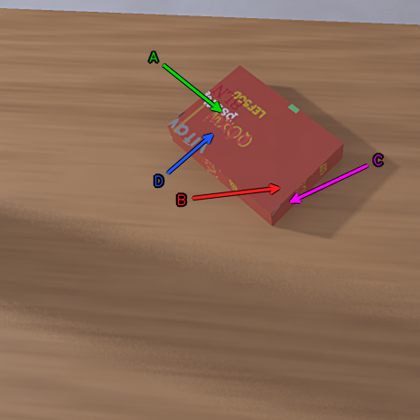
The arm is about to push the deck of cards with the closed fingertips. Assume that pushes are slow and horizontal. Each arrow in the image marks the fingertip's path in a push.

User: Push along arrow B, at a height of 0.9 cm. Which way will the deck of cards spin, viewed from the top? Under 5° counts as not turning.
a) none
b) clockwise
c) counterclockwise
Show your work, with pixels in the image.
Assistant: The push goes from [193, 198] to [277, 188].
In the image, it goes mostly right.
The center of mass is at [255, 141].
The push's line passes below the center of mass.
Pushing right, below the center of mass, turns it counterclockwise.
Answer: c
